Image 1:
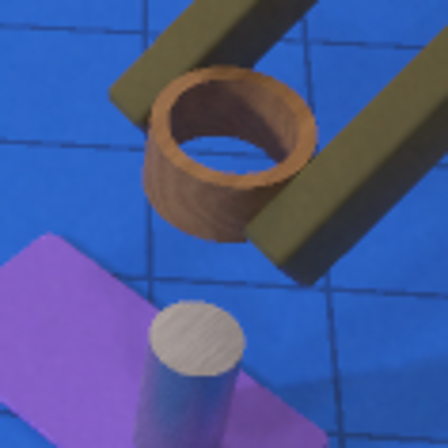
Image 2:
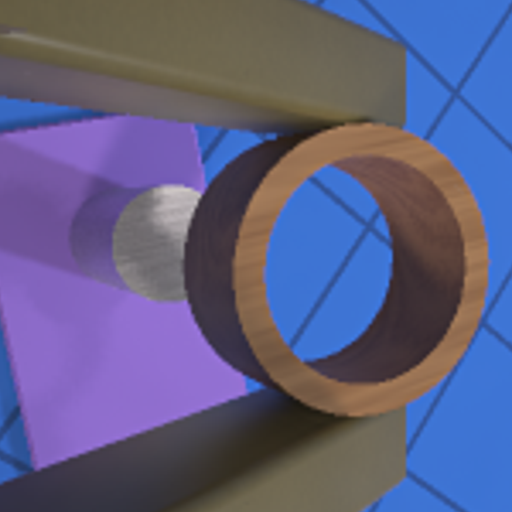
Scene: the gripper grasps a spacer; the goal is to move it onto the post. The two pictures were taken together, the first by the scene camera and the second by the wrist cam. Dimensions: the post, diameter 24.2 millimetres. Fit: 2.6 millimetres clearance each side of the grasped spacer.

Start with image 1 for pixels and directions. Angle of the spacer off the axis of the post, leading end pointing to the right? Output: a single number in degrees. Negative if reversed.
0
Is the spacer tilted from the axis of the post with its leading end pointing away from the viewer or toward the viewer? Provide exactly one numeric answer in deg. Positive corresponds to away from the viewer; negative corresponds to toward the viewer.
0
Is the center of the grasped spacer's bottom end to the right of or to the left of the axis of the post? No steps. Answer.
Left
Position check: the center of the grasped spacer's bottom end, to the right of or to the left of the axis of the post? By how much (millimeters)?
Left, 1.3 mm
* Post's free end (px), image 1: (196, 338)
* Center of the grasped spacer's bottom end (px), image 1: (222, 182)
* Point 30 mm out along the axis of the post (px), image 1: (211, 263)
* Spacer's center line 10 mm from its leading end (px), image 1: (228, 153)
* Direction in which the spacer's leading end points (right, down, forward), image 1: [0.01, 0.66, 0.75]
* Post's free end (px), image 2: (171, 244)
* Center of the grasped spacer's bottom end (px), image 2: (306, 261)
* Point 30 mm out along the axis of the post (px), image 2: (221, 251)
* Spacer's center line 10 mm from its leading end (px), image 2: (337, 265)
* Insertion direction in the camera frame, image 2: [-0.49, 0.00, 0.87]
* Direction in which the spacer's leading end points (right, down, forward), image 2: [-0.50, 0.00, 0.87]
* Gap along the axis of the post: 60.9 mm
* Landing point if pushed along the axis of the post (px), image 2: (180, 244)
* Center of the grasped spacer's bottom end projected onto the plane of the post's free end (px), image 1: (191, 341)
